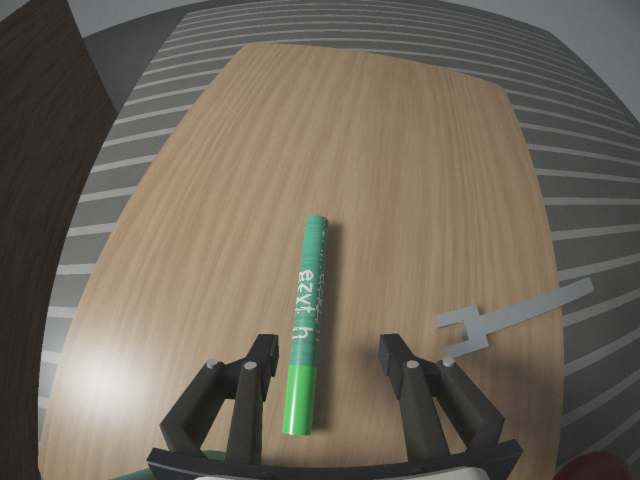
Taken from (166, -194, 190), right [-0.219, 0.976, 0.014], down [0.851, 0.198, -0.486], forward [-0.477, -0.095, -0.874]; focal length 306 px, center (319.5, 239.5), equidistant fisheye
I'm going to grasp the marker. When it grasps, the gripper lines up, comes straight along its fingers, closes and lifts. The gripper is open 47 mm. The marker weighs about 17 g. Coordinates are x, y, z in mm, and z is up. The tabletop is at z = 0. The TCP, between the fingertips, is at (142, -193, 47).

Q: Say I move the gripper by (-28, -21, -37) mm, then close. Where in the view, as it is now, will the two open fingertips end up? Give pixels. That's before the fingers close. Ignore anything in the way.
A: (265, 303) and (341, 304)

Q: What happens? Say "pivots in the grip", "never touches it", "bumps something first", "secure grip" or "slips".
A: secure grip

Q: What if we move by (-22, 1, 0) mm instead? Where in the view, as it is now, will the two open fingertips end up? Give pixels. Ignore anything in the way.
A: (292, 303) and (387, 302)

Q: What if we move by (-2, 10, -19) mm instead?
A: (302, 352) and (390, 351)

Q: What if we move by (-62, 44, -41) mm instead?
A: (375, 278) and (441, 276)

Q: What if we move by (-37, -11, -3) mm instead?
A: (277, 273) and (367, 273)

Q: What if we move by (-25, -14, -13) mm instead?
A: (268, 297) and (356, 298)

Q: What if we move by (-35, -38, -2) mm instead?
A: (229, 264) and (317, 265)

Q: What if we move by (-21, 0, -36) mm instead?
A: (294, 321) and (372, 321)
